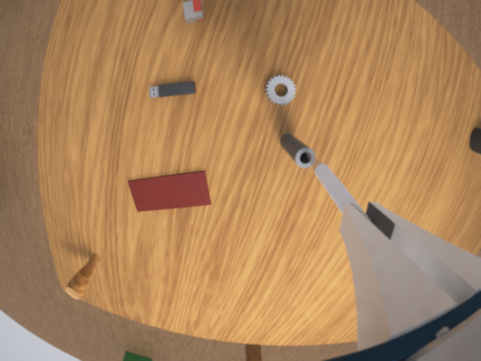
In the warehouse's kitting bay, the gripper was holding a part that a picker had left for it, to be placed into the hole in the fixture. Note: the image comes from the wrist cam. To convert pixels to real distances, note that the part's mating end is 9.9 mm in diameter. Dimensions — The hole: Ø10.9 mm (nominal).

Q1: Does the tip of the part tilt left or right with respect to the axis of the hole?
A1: left
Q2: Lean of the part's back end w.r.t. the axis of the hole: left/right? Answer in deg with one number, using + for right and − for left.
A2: 3
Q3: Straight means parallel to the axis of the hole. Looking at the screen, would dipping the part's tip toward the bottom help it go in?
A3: Yes
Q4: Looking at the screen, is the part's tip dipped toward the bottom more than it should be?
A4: No
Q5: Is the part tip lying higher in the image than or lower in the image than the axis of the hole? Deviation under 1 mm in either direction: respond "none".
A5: higher
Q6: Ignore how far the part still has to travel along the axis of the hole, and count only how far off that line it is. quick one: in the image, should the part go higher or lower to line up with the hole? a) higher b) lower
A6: b
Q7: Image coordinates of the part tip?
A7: (306, 151)
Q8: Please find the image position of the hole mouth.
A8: (305, 158)
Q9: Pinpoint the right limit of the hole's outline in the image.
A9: (311, 158)
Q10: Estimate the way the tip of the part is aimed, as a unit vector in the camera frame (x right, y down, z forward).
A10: [-0.07, -0.50, 0.86]
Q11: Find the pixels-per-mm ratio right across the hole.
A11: 1.0
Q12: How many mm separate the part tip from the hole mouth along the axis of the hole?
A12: 1.5 mm
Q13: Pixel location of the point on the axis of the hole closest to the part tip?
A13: (306, 158)
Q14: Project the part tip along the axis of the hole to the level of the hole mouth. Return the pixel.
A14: (306, 151)
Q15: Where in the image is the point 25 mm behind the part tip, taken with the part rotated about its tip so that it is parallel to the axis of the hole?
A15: (316, 160)
